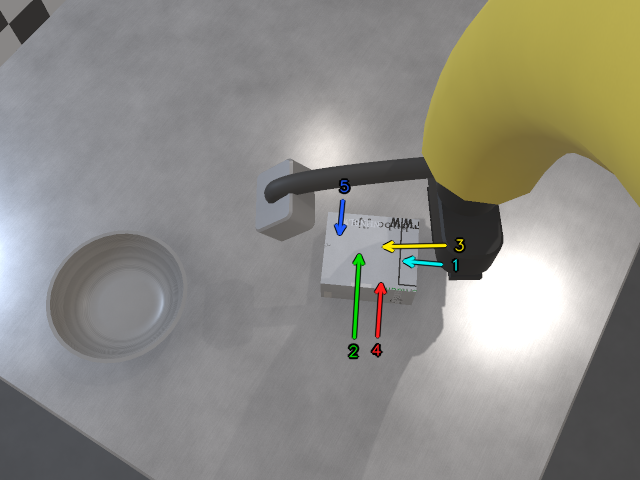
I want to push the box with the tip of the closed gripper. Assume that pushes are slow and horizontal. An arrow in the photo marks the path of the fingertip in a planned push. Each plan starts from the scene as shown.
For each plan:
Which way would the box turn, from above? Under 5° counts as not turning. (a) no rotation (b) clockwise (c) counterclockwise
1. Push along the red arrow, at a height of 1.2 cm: c
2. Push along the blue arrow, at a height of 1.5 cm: c
